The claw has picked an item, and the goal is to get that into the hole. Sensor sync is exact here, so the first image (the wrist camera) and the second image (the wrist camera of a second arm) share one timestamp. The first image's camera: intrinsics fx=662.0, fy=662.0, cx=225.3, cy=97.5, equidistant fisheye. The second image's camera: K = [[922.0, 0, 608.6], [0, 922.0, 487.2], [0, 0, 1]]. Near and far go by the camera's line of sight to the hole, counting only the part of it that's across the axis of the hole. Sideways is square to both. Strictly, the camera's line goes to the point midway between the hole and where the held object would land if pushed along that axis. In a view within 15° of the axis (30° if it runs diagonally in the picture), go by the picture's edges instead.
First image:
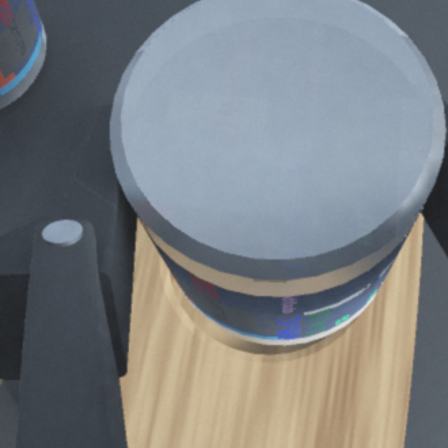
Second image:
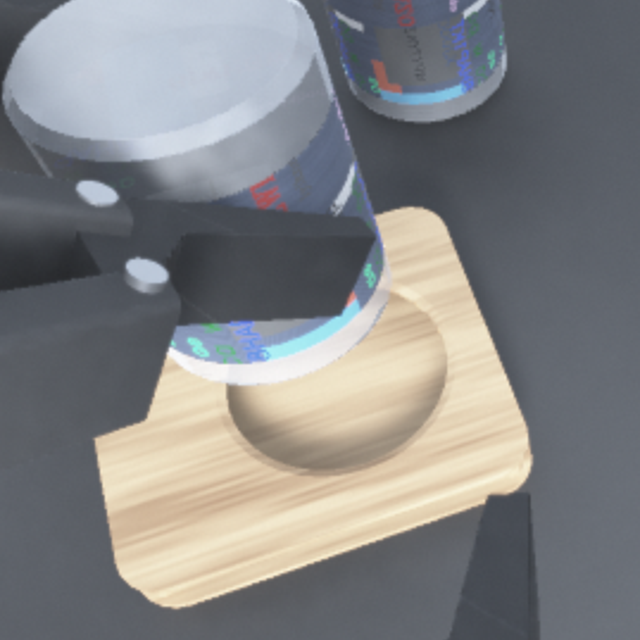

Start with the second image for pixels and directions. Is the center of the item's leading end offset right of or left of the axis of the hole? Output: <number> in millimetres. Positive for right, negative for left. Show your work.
Bottom at (277, 299), hole at (336, 370)
Gap along the axis ≈ 29.0 mm
Pushed straight in, it lands at (319, 378)
Its miss has a component of 19.0 px left
Scale that way ≈ 4.54 px/mm
Offset = 19.0 / 4.54 = 4.2 mm
So: -4.2
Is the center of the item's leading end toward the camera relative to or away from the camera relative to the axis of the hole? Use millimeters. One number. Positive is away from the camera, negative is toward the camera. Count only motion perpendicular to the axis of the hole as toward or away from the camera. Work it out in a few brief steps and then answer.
The second image: bottom at (277, 299), hole at (336, 370)
The first image: bottom at (280, 236), hole at (268, 254)
Let g be the gap along the axis, d the offset away from the second image's camera, and s the offset to the right in the second image
s ≈ -4.2 mm
In the second image it looks 16.9 mm out along the axis: 0.59 g + 0.81 d + 0.01 s = 16.9
In the first image it looks 1.3 mm across the axis (right is positive): -0.97 d - 0.26 s = 1.3
Solving: g = 29.0 mm, d = -0.2 mm
So: -0.2
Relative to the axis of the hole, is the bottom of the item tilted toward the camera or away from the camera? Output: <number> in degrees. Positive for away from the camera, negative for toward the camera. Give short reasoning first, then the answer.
If it were straight, the item would be seen about 41° from end-on
It's seen about 47° from end-on
Its top leans 47 - 41 = 6° away from the camera, so its bottom points toward the camera
So: -6
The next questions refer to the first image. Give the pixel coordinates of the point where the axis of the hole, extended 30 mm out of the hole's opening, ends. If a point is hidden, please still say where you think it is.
(279, 215)
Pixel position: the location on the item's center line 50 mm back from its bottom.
(277, 119)
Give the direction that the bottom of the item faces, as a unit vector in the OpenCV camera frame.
[0.08, 0.51, 0.86]
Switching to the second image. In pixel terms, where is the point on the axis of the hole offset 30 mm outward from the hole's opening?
(295, 286)
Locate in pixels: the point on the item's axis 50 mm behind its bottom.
(166, 68)
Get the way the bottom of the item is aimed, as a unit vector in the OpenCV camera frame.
[0.03, 0.52, 0.85]
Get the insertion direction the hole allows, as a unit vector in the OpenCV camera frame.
[0.00, 0.43, 0.90]
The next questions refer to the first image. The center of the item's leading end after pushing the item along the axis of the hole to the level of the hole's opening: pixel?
(269, 270)
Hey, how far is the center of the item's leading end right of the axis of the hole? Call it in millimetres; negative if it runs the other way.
1.4
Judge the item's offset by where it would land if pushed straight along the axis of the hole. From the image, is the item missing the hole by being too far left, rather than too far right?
No
